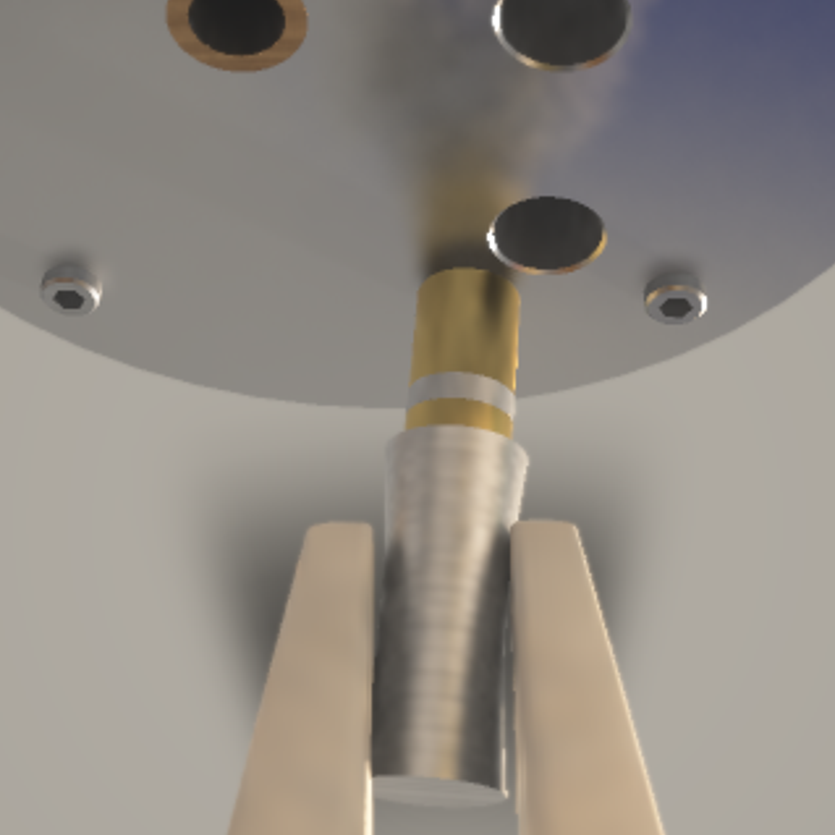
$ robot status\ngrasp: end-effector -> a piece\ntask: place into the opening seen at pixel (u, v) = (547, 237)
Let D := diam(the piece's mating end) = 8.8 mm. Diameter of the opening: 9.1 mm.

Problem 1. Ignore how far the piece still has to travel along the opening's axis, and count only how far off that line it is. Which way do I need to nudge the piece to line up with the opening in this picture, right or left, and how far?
Right, 6.6 mm

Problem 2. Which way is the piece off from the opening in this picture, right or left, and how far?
Left, 6.6 mm

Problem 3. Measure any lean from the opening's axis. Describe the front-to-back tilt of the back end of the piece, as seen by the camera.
Leaning away from the camera

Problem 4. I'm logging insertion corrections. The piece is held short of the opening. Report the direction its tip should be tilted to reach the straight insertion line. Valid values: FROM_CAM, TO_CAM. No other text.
FROM_CAM

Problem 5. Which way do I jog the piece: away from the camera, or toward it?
toward

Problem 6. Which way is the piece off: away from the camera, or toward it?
away

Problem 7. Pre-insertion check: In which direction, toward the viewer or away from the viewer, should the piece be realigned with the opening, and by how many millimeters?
Toward the viewer, 6.3 mm

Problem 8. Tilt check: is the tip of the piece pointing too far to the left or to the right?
right
